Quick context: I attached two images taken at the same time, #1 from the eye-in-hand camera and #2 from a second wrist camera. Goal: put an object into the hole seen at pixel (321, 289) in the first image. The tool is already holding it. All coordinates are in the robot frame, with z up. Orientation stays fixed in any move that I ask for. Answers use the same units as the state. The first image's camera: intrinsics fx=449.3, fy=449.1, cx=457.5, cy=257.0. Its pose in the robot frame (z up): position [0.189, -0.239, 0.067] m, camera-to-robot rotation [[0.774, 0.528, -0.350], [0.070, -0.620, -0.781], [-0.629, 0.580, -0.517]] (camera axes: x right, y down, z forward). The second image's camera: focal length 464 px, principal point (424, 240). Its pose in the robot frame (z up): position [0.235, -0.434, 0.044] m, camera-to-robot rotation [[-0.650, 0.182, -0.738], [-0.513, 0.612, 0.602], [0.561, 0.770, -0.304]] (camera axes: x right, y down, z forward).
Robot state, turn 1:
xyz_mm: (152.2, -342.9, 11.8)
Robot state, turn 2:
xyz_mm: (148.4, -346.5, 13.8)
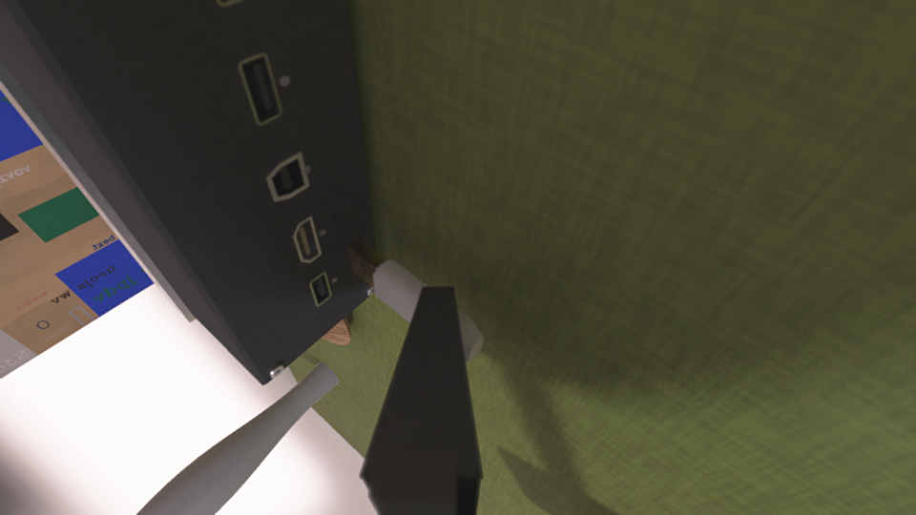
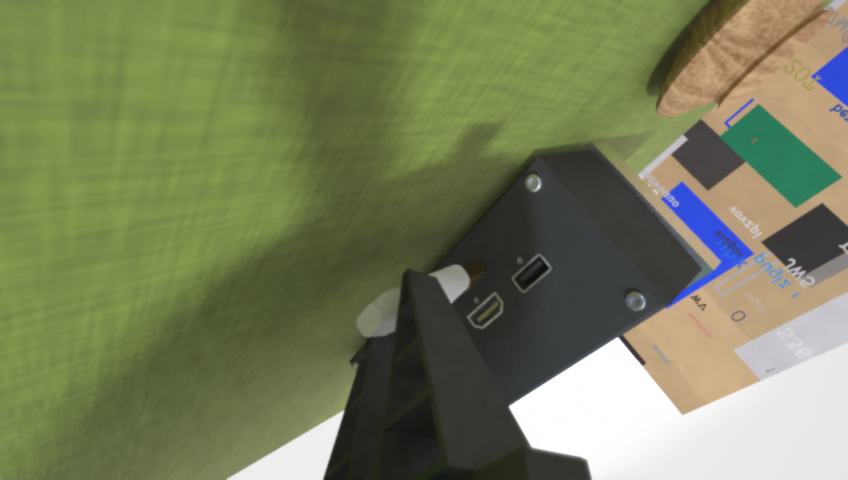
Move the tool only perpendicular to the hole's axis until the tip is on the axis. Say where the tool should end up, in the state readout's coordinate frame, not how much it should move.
(148.4, -359.3, 24.4)
